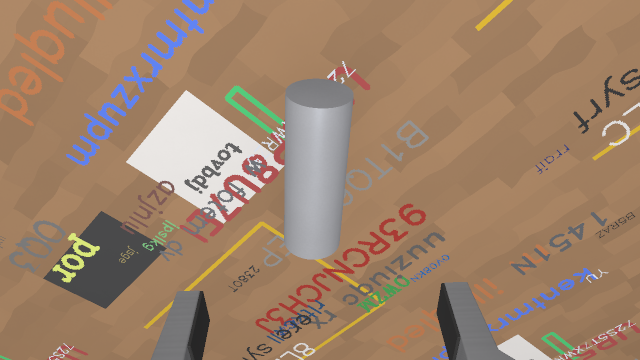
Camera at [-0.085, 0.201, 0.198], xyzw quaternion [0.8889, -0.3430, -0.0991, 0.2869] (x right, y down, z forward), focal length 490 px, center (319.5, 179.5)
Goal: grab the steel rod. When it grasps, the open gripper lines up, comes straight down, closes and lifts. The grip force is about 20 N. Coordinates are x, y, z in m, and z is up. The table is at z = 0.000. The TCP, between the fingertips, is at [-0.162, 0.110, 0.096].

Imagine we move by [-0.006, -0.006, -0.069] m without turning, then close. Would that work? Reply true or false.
false
